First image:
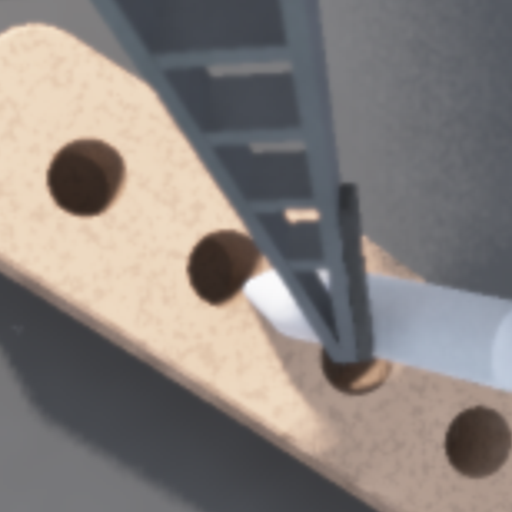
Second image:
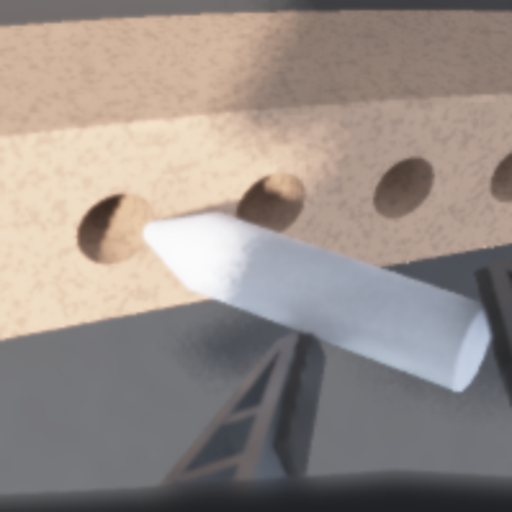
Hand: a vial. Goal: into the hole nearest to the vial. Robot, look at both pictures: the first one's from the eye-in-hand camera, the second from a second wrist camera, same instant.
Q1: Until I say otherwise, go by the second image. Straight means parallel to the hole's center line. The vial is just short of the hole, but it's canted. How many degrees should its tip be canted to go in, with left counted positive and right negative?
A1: -28°

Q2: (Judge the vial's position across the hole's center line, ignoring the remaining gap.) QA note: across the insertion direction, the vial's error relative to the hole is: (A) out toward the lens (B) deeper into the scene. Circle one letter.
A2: B

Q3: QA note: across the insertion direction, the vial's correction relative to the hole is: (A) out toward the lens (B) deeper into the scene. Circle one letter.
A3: A

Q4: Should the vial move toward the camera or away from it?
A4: toward

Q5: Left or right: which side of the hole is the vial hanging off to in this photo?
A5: right

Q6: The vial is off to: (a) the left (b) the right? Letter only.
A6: b

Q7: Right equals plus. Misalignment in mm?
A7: 3 mm
